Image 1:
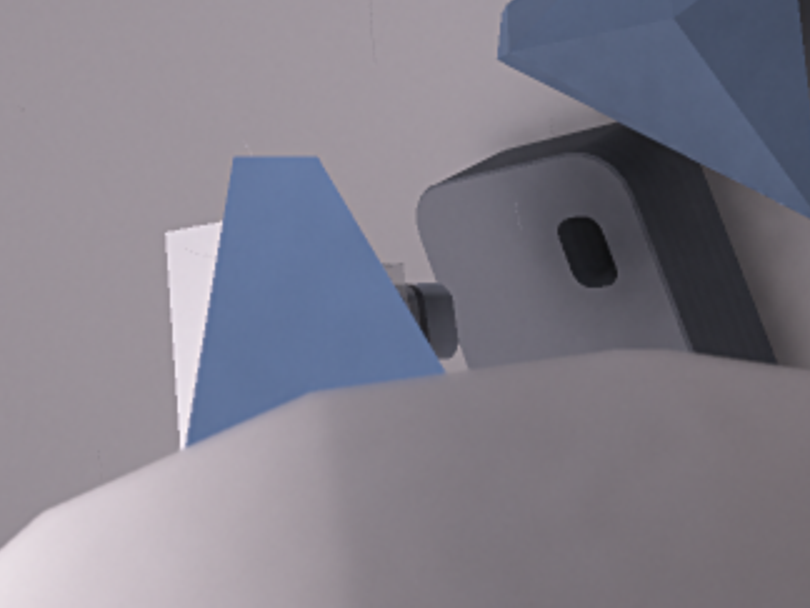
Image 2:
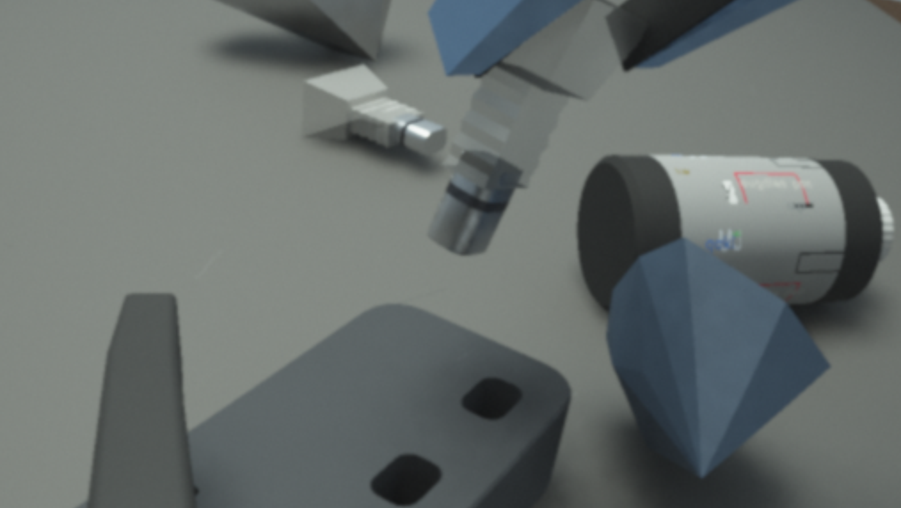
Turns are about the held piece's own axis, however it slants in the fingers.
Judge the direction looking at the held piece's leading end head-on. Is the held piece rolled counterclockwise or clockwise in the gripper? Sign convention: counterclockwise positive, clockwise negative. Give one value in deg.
-25
